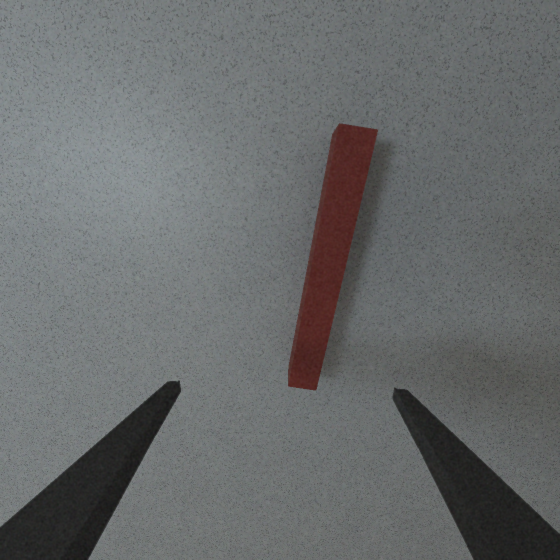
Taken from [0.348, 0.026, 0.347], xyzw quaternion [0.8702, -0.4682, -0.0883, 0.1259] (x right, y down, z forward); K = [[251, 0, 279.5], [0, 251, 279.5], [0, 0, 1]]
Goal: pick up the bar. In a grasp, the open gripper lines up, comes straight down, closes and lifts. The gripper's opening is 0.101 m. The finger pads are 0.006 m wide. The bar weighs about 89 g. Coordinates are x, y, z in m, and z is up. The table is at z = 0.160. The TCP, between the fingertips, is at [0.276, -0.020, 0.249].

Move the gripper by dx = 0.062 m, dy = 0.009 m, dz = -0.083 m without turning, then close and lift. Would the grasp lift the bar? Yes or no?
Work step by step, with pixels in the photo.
Open fingertips: [254, 241] and [395, 244]
Their height above the table: 0.006 m
Way in: clear.
The fingers overlap it by 0.019 m from their tips.
Width at the pads: 0.022 m
Once gripped, the pads press on it about 5° from head-on.
Weight: about 89 g
Center of mass: [323, 274], 0.022 m horizontally from the middle of where it's gripped
The pads can hold that.
Answer: Yes

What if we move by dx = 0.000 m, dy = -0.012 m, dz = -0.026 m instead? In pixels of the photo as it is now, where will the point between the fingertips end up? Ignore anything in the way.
[303, 367]

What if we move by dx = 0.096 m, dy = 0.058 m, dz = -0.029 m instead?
[297, 138]

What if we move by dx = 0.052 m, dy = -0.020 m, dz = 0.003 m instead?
[393, 331]

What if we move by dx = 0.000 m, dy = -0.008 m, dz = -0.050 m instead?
[296, 341]
